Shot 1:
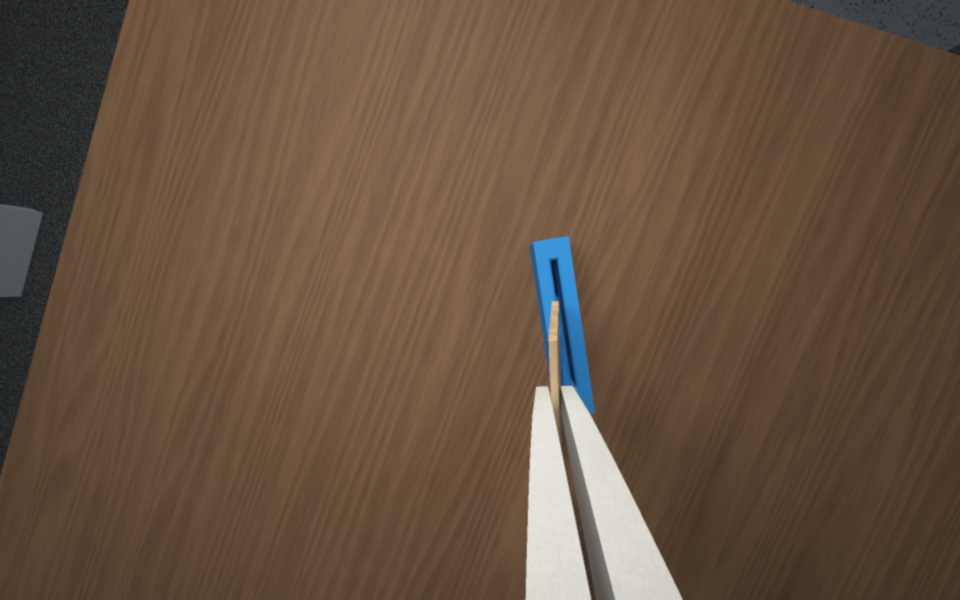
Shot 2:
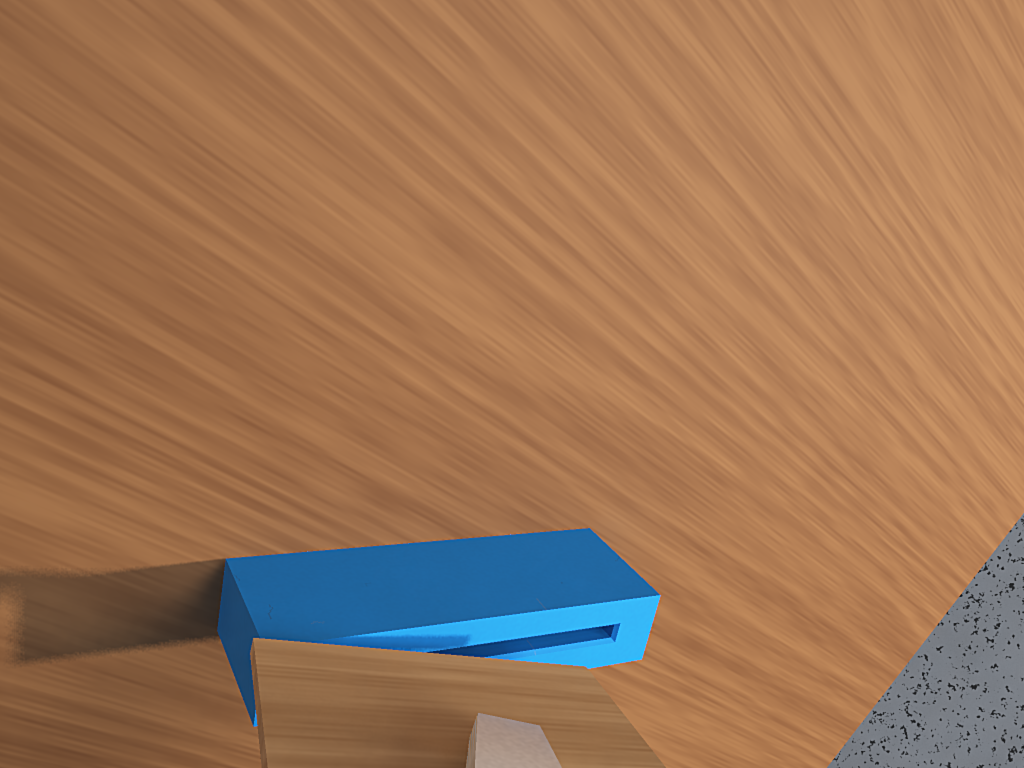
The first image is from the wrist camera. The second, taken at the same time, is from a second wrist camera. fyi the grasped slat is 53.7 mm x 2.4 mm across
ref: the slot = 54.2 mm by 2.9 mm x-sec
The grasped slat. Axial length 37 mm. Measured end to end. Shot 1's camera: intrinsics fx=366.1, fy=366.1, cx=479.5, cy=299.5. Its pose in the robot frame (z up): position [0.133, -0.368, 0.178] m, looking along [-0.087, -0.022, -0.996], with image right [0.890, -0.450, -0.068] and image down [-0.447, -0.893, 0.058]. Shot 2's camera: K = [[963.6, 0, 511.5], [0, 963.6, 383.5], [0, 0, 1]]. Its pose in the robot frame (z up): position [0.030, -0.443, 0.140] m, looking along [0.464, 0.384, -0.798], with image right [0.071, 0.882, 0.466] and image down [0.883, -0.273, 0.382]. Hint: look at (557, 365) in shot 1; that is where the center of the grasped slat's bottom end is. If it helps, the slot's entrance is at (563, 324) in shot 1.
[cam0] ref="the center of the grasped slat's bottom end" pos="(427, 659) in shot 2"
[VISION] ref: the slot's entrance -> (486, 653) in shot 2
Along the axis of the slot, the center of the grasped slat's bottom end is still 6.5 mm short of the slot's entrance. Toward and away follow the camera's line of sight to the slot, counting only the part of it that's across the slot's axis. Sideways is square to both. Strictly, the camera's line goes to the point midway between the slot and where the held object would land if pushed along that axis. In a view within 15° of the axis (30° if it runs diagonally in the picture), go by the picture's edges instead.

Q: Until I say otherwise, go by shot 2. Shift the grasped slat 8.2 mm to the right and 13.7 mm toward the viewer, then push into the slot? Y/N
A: No. That move goes the wrong way. Swing the grasped slat's tail end 3° to the right and 16° away from the viewer, pivoting on its leading end. Turn it 6° anticlockwise, as seen from its tail end. Move the grasped slat 8.2 mm to the right and 13.7 mm away from the viewer. Then guide it straight in.
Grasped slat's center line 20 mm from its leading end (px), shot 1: (556, 392)
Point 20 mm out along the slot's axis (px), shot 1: (572, 331)
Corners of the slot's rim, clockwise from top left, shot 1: (550, 260), (557, 259), (576, 388), (570, 389)
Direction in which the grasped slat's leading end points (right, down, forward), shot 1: [0.21, -0.29, 0.93]
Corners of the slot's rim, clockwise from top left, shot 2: (335, 668), (616, 626), (612, 639), (332, 683)
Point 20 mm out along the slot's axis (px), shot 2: (543, 731)
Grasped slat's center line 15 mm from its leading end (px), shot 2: (451, 709)
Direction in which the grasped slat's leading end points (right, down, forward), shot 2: [-0.30, -0.20, 0.93]
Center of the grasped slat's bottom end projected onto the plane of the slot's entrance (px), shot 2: (411, 634)
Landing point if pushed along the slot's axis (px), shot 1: (554, 361)
